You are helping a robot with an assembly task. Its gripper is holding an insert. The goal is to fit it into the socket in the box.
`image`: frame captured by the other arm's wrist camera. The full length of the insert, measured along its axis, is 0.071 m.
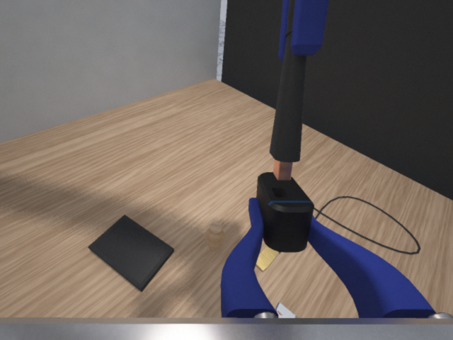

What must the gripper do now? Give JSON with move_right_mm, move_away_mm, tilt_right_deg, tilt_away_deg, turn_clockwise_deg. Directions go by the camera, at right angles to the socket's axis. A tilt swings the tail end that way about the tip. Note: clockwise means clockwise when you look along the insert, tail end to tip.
{"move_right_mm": 0.0, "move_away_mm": 0.0, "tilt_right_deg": 0, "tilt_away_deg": 0, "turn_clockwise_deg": 0}
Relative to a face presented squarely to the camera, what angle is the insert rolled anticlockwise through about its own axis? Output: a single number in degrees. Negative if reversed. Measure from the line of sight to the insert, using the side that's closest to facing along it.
+17
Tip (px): [281, 176]
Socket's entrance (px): [279, 192]
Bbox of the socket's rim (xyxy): [270, 187, 289, 197]
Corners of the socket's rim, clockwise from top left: [270, 187], [283, 187], [289, 197], [275, 197]
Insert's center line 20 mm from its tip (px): [287, 125]
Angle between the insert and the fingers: 0°
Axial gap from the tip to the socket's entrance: 0.0071 m
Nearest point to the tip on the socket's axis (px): [281, 176]
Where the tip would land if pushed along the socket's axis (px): [279, 192]
